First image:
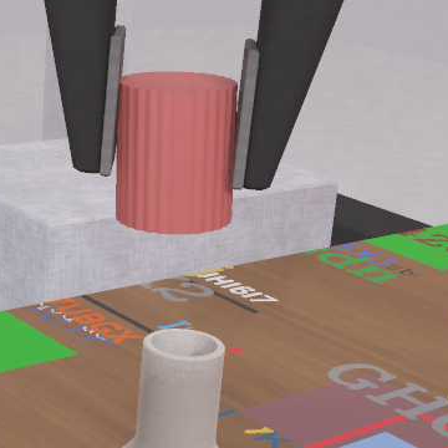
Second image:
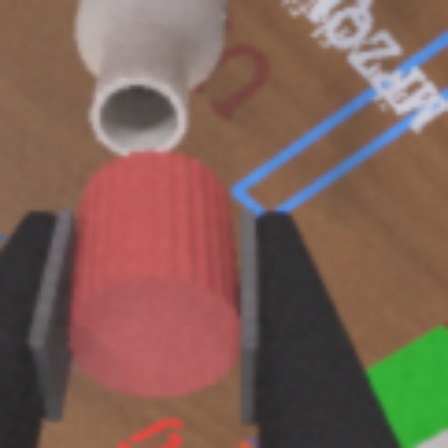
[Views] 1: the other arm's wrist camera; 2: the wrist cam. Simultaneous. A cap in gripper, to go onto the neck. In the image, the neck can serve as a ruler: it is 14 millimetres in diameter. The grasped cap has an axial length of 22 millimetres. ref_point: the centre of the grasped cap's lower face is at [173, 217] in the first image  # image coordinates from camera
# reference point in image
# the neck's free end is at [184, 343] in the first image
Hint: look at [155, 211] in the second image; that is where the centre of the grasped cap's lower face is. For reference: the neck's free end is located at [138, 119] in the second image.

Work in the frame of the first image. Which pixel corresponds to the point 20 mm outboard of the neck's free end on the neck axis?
[194, 231]
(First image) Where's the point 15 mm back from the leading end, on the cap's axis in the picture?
[176, 127]
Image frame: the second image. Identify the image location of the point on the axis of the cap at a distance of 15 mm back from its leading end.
[155, 294]
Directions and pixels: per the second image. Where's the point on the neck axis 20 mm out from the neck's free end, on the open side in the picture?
[128, 204]
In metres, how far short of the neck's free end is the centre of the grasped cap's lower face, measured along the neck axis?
0.0221 m
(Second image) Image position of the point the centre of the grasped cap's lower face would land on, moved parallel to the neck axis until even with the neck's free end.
[163, 116]
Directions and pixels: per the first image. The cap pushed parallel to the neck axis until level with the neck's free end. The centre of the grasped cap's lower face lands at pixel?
[163, 342]
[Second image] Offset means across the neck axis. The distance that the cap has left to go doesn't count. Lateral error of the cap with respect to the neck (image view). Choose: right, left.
Right
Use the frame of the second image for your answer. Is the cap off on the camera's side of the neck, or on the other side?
the camera's side
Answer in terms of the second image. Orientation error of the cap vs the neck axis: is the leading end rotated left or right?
left
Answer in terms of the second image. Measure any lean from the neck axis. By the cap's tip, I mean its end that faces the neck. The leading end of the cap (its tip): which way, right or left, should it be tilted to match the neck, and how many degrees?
Right, 3°
